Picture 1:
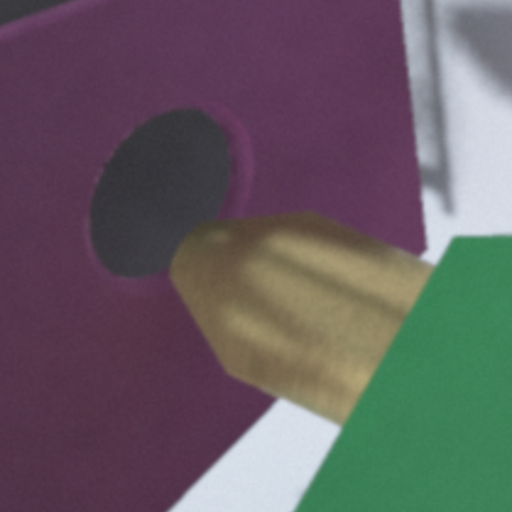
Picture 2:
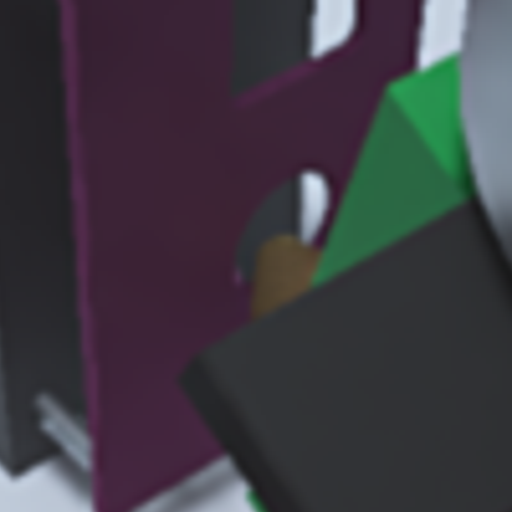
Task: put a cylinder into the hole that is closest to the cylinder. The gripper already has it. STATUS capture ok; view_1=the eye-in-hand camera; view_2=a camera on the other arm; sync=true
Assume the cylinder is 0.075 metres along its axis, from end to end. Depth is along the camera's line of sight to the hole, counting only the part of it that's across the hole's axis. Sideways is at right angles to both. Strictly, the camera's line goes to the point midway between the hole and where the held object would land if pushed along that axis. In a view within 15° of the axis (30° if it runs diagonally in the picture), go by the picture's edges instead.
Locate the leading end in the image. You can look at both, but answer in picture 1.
(191, 251)

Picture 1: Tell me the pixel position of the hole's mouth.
(177, 196)

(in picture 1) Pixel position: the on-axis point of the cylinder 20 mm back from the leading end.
(370, 333)

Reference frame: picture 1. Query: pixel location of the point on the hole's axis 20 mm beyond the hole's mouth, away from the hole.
(328, 251)

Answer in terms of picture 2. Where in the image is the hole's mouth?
(289, 235)

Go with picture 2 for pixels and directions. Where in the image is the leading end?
(277, 250)

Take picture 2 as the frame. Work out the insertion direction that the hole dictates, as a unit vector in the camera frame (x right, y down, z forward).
[-0.59, -0.61, 0.53]

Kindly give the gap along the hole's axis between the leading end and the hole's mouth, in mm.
2.8 mm

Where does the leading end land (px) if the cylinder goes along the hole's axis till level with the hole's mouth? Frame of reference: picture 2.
(264, 239)

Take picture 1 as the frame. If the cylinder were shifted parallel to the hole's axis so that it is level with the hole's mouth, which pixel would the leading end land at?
(172, 243)

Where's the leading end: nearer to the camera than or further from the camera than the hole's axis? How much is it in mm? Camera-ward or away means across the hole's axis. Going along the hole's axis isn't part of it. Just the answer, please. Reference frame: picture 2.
Nearer, 4.2 mm

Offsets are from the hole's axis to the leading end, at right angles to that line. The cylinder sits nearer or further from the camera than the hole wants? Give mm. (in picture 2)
Nearer, 4.2 mm.

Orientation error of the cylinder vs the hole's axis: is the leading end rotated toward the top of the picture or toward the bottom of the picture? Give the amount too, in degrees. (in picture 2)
Up, 20°

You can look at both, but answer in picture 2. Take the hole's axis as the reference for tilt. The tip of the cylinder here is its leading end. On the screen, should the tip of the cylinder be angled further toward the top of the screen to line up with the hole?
No

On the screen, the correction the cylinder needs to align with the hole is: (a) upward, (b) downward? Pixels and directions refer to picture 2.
(a) upward

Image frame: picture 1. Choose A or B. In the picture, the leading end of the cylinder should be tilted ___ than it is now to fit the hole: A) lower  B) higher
A

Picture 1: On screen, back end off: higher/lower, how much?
Lower, 3°

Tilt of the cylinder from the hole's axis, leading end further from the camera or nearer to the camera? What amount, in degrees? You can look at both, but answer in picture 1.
Nearer, 20°

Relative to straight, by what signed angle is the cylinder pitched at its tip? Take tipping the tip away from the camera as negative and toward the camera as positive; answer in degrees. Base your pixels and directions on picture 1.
+20°
